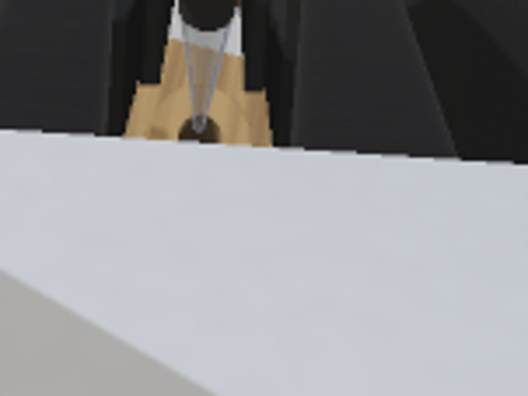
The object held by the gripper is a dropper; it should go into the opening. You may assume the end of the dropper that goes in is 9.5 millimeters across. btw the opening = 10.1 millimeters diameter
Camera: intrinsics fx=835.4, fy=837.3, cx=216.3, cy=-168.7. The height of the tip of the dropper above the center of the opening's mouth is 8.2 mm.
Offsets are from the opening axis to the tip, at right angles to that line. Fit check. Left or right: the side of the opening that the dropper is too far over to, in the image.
Left

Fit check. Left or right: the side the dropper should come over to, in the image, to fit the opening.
Right

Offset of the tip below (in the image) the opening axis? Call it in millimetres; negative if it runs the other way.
0.0

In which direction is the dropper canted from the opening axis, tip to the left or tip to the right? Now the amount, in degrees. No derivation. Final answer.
right, 7 degrees

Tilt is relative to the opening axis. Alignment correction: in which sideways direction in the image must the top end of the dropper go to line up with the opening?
Right

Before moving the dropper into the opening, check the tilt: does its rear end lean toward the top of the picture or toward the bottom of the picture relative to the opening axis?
up

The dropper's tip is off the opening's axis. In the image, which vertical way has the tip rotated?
Down
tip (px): (199, 128)
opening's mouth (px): (200, 137)
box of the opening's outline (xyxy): [178, 114, 222, 160]
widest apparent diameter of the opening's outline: 46 px
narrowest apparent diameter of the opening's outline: 43 px
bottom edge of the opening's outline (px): (200, 160)
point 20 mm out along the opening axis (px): (214, 116)
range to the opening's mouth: 20.3 cm
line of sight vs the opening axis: 15 degrees
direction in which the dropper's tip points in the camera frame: [-0.04, 0.65, 0.76]
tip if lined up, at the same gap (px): (205, 129)
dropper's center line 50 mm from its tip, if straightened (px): (241, 60)
